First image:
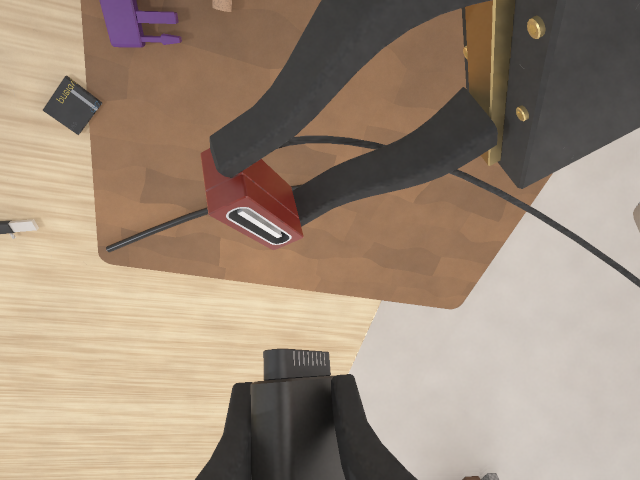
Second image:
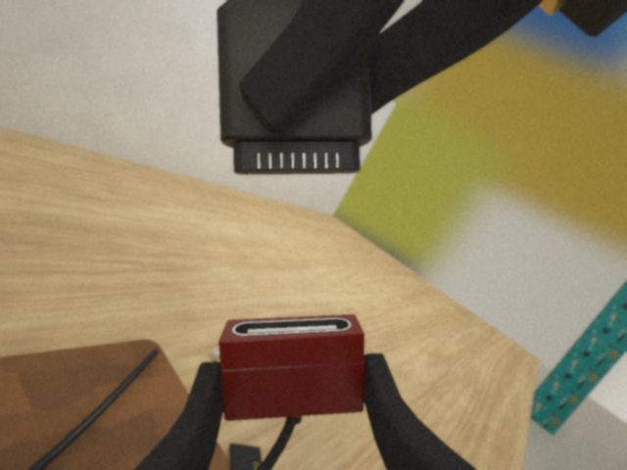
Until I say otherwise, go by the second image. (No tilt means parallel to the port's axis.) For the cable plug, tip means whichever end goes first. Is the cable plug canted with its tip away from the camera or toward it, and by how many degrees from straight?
Tip toward the camera, 10°
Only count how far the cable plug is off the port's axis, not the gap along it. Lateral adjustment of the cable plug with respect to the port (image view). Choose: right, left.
Left
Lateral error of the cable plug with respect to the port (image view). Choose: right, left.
Right
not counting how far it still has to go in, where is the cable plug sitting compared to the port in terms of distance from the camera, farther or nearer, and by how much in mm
nearer, 5 mm
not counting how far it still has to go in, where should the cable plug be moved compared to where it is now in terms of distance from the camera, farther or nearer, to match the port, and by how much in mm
farther, 5 mm
